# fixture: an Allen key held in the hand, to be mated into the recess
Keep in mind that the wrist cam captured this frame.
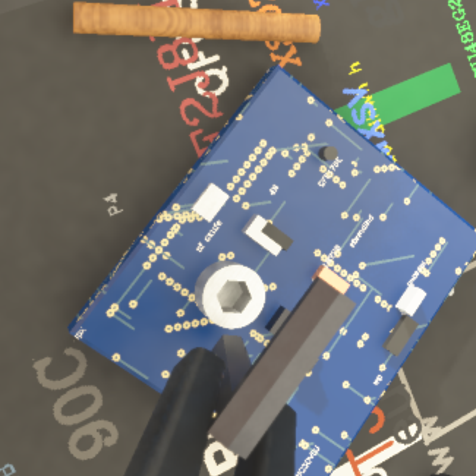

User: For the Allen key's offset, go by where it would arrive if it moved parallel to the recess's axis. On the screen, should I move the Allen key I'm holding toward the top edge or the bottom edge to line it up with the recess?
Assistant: top
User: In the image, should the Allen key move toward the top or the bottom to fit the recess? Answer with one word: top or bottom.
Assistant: top
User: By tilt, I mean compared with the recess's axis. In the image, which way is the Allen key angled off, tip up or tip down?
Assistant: Tip down
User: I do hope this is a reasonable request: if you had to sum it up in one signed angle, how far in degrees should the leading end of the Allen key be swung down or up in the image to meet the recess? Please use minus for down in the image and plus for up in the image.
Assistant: +3°
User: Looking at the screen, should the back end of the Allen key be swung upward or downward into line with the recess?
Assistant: downward
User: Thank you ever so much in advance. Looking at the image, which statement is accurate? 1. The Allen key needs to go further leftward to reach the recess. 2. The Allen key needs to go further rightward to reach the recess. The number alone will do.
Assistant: 2
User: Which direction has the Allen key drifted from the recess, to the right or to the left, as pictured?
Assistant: It has drifted to the left.
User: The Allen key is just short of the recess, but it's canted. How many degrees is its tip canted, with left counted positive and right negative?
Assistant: -11°
